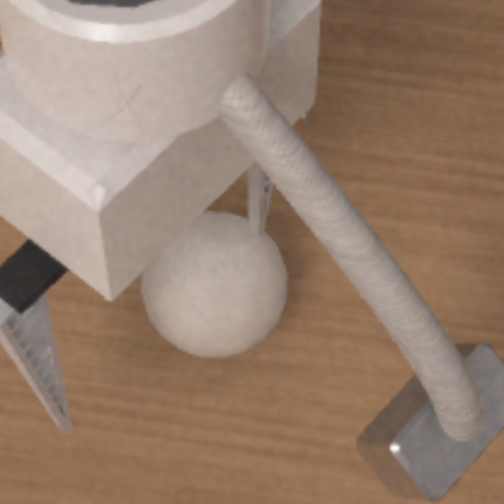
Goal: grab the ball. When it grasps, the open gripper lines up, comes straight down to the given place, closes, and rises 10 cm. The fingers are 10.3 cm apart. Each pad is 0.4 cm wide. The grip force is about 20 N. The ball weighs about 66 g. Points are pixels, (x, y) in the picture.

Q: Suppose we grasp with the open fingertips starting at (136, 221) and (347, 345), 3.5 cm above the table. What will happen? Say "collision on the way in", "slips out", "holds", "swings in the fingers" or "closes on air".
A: holds
